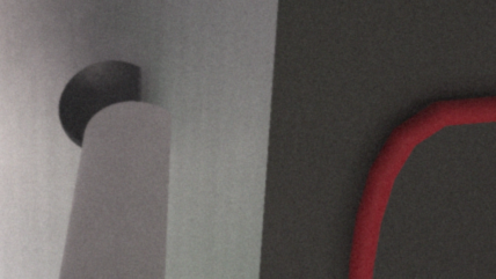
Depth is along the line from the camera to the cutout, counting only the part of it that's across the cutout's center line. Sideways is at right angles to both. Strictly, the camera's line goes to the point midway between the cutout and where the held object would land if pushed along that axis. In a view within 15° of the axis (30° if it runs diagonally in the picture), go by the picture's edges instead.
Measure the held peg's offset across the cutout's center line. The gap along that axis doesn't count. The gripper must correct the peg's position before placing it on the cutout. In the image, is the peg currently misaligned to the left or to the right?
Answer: To the right
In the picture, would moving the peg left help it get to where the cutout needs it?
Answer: Yes
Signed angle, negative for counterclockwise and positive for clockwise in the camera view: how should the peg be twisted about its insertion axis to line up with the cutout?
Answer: -2°
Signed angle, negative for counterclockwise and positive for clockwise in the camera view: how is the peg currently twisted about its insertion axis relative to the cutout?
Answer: 2°
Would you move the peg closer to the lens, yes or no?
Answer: Yes
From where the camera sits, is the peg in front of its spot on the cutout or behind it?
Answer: behind
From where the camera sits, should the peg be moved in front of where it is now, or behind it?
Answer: in front
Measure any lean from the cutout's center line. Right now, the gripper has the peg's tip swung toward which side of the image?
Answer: Right
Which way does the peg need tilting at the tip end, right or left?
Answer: Left
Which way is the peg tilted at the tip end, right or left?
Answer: Right
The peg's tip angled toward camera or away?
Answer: toward
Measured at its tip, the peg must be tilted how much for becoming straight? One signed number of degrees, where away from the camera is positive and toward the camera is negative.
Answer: +5°
